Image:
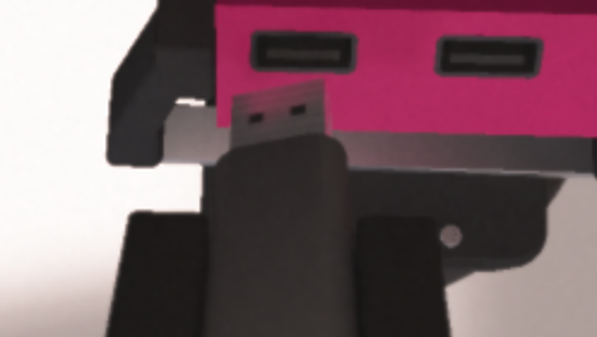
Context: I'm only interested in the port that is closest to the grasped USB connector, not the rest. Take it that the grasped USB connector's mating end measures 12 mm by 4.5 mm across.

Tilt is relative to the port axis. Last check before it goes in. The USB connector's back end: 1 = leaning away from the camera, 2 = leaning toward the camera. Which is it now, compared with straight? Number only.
1
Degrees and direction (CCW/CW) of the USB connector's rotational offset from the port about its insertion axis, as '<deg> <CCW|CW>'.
15 CCW
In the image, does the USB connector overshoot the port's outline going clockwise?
No.
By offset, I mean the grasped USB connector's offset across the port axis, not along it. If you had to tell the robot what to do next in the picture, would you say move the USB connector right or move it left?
I'd say move it right.
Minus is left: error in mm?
-2.7 mm
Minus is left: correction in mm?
2.7 mm
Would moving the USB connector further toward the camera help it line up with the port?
Yes
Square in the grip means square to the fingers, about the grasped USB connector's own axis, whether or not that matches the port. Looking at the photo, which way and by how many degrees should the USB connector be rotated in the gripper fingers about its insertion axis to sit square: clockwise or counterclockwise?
clockwise, 15°
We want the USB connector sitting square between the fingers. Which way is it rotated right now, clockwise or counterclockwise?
Right now it's rotated counterclockwise, by 15°.
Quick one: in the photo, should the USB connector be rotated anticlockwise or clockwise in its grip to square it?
It should be rotated clockwise in its grip.
